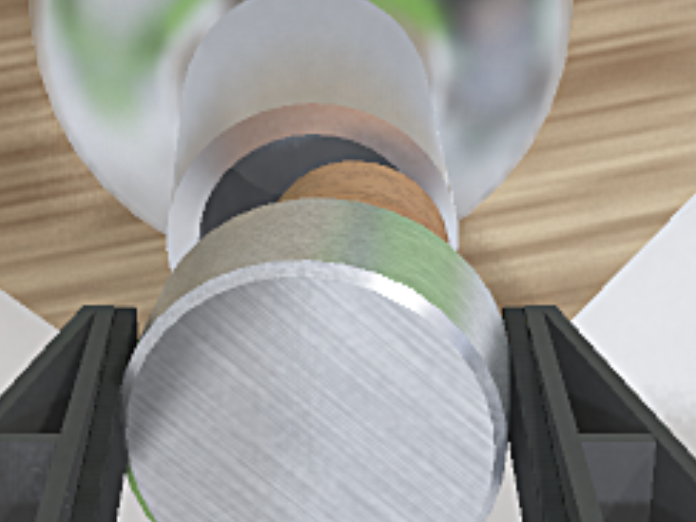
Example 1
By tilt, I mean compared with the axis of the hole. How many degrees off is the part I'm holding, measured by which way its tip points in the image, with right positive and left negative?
8°
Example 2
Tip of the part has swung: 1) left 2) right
2
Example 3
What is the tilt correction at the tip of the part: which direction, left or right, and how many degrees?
Left, 8°
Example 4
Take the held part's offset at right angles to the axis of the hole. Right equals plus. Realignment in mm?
-4.6 mm
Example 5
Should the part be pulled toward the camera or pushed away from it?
pushed
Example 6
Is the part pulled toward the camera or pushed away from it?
pulled
